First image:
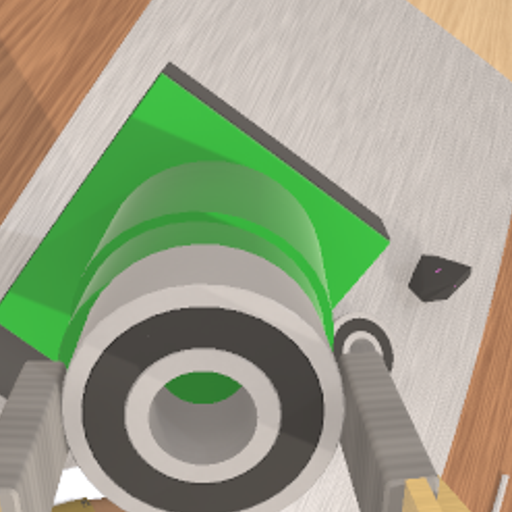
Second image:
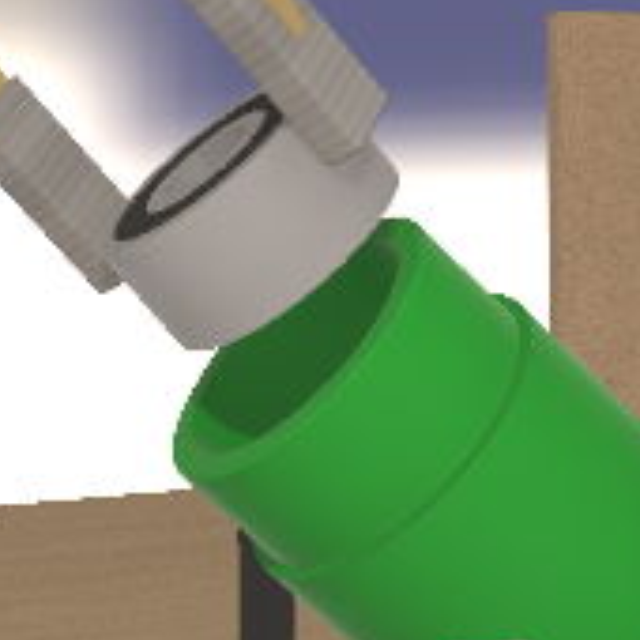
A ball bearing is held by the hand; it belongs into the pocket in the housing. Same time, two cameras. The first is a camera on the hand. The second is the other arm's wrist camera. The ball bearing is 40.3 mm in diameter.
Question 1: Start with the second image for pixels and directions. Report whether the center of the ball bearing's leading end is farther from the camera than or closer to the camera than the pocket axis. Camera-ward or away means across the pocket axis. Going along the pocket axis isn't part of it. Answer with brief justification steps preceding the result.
The second image: leading end at [285, 256], pocket at [291, 343]
The first image: leading end at [203, 363], pocket at [192, 389]
Let g be the gap along the axis, d the offset away from the second image's camera, and s the offset downward in the second image
s ≈ -8.6 mm
In the second image it looks 9.1 mm out along the axis: 0.94 g + 0.34 d + 0.01 s = 9.1
In the first image it looks 1.1 mm across the axis (right is positive): -0.77 d - 0.64 s = 1.1
Solving: g = 7.7 mm, d = 5.7 mm
Final answer: farther
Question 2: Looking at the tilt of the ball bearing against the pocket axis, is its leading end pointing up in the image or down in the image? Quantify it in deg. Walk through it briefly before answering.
Leading end at [285, 256]
10 mm back along its center line: [242, 205]
If it were straight, that would be at [237, 211]
The difference has a component of 7.5 px up in the image
At about 6.96 px/mm, that's 7.5 / 6.96 = 1.1 mm
Its rear end leans asin(1.1 / 10) = 6° that way, so its leading end points down in the image
Final answer: 6° down
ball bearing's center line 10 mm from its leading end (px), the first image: [203, 391]
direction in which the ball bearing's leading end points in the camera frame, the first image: [0.02, -0.19, 0.98]
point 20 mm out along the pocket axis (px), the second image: [192, 251]
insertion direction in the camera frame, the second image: [0.73, 0.66, 0.21]
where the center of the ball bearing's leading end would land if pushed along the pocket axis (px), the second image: [322, 291]
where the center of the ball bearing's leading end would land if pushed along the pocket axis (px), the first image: [206, 340]
